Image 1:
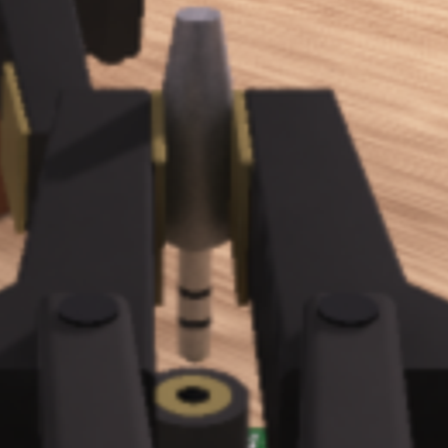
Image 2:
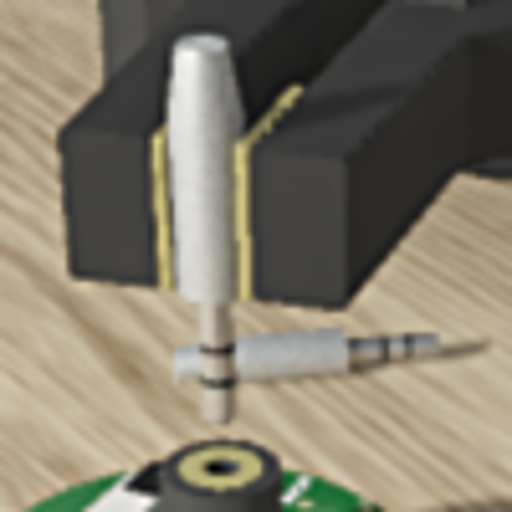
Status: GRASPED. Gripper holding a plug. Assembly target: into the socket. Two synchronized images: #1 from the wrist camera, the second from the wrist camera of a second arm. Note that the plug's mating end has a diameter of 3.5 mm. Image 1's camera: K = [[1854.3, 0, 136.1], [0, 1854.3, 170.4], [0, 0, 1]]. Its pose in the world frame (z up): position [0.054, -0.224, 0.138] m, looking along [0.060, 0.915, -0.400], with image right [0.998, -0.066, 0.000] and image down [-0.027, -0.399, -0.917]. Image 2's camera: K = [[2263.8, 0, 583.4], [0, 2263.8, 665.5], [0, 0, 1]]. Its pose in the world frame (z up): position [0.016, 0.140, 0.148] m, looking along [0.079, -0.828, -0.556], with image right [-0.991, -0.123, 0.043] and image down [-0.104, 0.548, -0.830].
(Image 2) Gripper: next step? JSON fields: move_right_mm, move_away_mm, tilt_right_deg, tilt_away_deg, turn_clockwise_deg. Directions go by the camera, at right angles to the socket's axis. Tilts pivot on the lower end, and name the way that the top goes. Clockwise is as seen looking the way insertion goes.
{"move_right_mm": -0.2, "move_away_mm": -0.7, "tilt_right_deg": 0, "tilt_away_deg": 0, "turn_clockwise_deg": 0}
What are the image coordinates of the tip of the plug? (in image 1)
(193,357)
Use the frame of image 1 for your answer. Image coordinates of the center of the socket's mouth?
(193,395)
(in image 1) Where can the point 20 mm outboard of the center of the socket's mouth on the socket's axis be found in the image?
(195,225)
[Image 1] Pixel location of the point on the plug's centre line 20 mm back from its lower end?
(196,182)
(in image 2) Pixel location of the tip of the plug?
(221,419)
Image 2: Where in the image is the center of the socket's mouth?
(221,467)
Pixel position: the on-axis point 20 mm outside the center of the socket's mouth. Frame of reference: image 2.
(211,283)
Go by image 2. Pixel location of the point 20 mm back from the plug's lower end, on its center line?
(211,230)
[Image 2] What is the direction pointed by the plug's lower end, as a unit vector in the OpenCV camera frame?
[-0.04, 0.83, 0.56]
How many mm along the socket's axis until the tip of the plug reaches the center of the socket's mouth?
5.1 mm
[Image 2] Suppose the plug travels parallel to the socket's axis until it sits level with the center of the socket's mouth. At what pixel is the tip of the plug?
(223,464)
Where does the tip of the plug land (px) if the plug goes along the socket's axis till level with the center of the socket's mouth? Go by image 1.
(193,398)
